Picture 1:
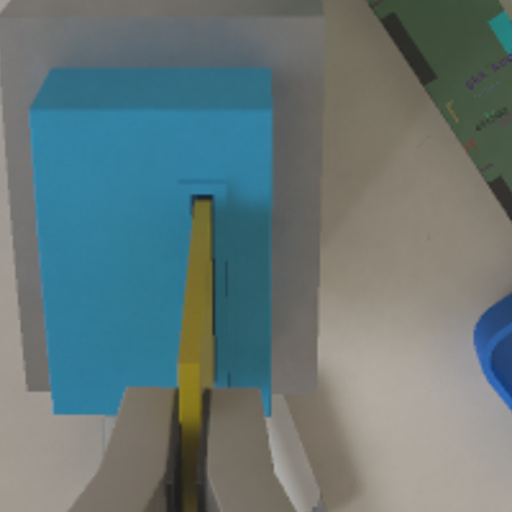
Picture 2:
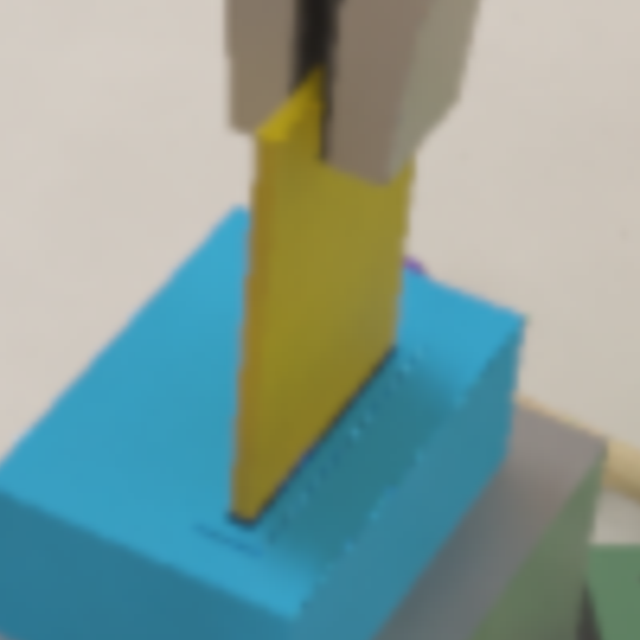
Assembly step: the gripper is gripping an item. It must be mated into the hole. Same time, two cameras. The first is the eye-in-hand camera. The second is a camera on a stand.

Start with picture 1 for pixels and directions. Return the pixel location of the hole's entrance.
(204,292)

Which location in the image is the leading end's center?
(204,295)

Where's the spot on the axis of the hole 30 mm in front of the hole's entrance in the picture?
(197,368)

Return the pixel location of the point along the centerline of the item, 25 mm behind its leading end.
(200,359)

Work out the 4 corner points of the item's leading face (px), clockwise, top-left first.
(194,200), (210,200), (214,383), (198,383)

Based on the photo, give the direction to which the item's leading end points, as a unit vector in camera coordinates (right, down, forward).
[-0.01, -0.34, 0.94]

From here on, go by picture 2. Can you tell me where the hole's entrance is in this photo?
(313,430)

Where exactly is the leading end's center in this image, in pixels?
(315,423)

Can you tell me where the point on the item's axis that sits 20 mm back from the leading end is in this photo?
(325,310)

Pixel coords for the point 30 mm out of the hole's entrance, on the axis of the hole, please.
(329,257)

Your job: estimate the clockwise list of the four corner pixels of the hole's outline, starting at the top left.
(372,335), (400,346), (251,532), (221,519)

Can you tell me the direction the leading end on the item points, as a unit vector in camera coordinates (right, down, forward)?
[-0.02, 0.75, 0.66]

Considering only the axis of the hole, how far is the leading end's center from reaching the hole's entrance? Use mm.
1.4 mm

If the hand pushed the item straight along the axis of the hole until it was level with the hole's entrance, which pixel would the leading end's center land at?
(314,431)

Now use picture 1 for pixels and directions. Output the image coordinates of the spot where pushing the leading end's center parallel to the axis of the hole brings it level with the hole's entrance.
(204,292)
